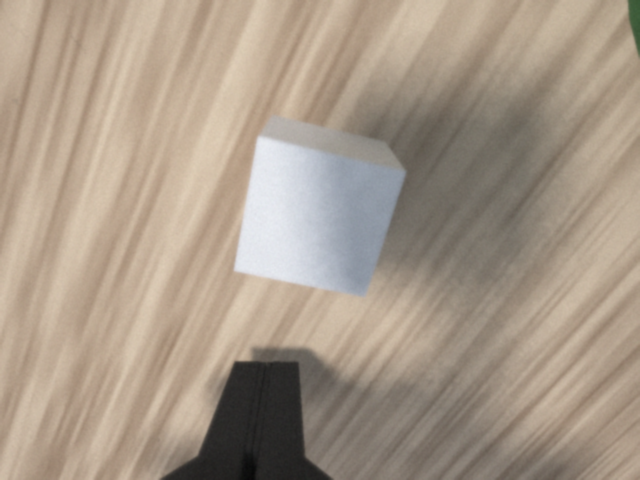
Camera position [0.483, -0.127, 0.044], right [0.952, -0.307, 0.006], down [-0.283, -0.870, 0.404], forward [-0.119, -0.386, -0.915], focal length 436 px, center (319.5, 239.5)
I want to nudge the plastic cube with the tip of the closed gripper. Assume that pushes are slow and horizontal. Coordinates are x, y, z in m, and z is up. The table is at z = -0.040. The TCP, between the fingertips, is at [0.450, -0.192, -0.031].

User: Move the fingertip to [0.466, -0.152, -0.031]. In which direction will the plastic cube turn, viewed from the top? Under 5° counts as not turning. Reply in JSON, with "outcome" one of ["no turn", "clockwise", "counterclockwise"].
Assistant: {"outcome": "clockwise"}

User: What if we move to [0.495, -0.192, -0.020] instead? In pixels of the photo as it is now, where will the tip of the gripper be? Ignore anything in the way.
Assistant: [486, 387]
